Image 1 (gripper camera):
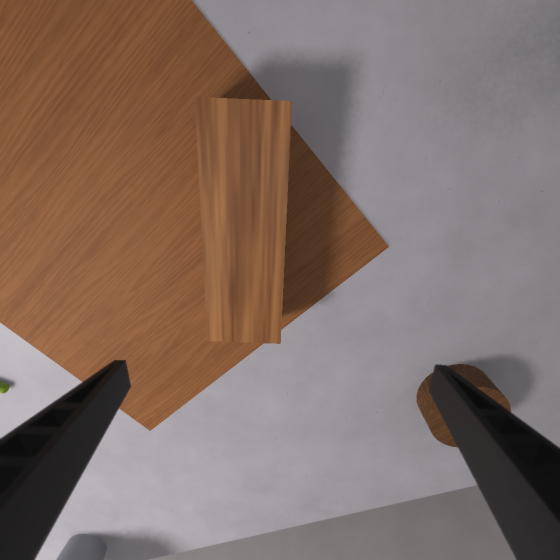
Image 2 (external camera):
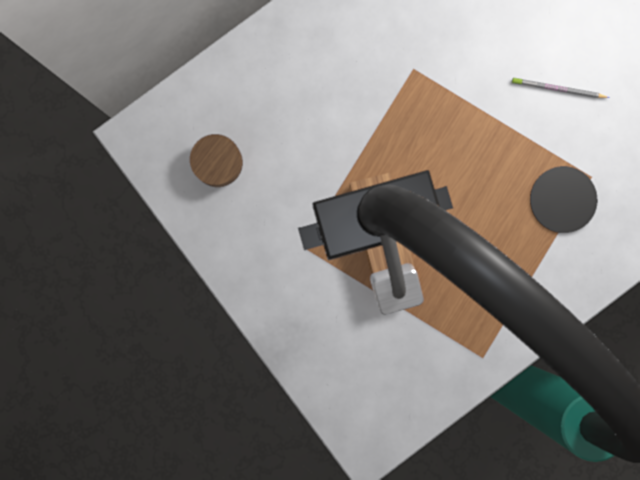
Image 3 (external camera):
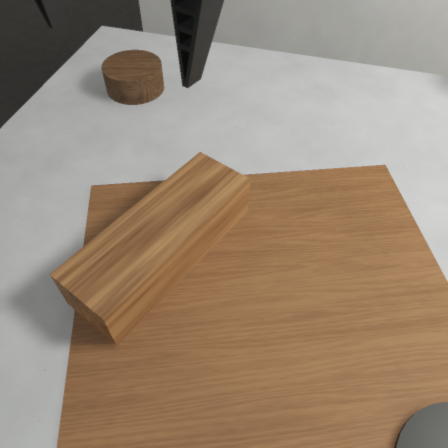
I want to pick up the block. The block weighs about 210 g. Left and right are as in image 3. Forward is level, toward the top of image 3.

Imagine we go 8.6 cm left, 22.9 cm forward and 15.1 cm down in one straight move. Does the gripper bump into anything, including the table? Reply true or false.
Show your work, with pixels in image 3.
Path of the gripper's tip: (119, 51) to (102, 74)
Height above the table: 16.1 cm to 1.0 cm
After 26.2 cm, a finger hits the cylinder at (137, 80).
Answer: true
